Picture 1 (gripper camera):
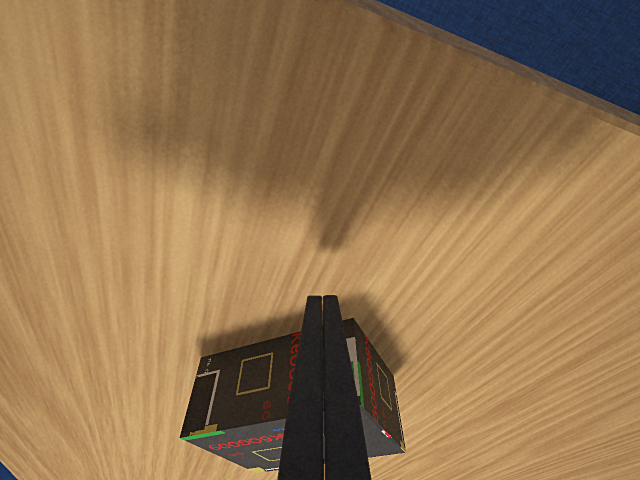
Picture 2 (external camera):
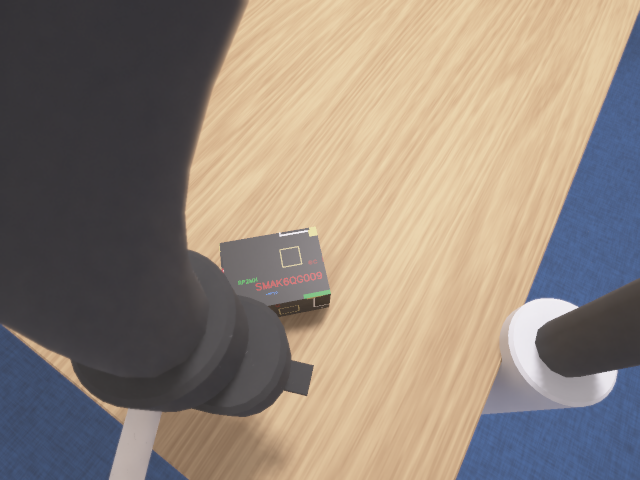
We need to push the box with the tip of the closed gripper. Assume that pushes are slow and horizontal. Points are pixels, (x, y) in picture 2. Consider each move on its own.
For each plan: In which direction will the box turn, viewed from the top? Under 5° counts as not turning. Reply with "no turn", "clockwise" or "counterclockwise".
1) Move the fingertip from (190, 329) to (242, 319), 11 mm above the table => counterclockwise
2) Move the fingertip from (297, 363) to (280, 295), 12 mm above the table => no turn
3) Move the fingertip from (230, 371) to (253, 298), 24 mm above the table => clockwise
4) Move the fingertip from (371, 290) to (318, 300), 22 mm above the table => clockwise
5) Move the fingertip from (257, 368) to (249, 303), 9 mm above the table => clockwise
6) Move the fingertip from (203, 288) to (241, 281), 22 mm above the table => no turn
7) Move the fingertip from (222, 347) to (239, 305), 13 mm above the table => clockwise
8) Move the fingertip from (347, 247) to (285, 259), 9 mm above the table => counterclockwise
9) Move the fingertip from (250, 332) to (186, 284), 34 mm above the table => clockwise
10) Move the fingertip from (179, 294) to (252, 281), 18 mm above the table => no turn
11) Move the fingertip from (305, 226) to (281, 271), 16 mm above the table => clockwise
